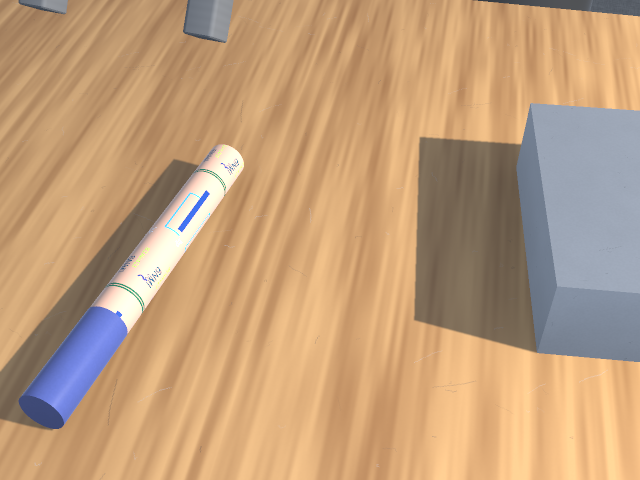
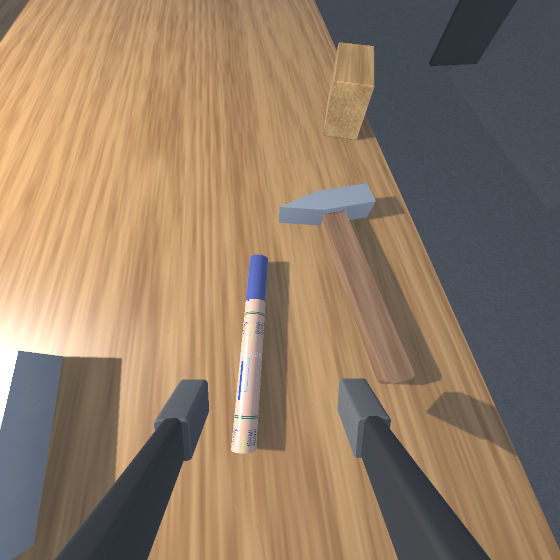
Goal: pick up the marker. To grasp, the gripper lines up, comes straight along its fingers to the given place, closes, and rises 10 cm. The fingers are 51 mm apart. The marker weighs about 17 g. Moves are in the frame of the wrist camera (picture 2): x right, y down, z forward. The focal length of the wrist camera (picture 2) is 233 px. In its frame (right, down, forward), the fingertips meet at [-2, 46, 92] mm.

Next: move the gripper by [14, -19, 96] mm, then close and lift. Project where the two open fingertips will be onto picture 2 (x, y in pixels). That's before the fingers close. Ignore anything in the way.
[263, 312] and [326, 312]

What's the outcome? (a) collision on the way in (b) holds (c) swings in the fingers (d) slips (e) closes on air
a
